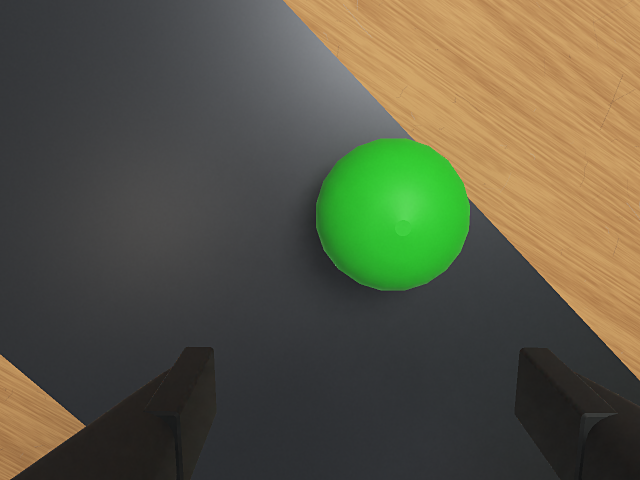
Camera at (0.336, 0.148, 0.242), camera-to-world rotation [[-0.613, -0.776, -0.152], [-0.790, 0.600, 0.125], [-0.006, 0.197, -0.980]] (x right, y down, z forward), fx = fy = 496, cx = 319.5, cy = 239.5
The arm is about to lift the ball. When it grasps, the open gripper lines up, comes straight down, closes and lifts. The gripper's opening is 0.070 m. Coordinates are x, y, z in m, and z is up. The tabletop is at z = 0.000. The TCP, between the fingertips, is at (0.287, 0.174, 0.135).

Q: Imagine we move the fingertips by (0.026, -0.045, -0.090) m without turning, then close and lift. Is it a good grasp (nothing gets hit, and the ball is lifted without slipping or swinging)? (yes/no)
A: no

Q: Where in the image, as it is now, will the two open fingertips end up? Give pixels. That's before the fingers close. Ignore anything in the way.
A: (308, 158) and (487, 158)
